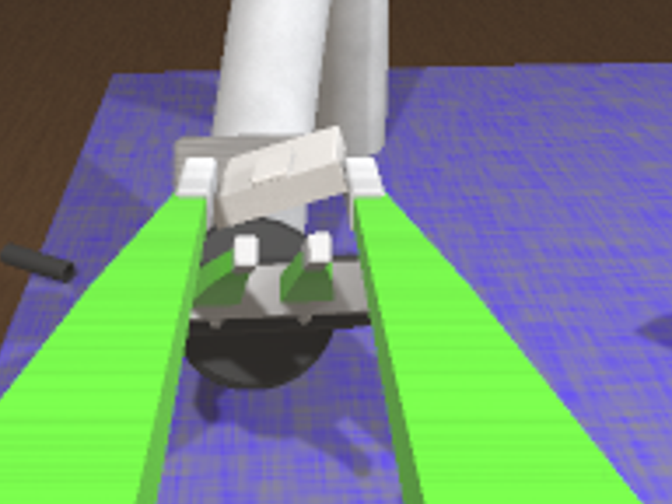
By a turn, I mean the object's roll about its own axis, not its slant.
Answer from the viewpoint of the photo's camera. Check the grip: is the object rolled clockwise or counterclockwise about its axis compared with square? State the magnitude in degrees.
19.6° counterclockwise

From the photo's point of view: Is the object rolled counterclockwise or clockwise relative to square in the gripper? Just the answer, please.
counterclockwise
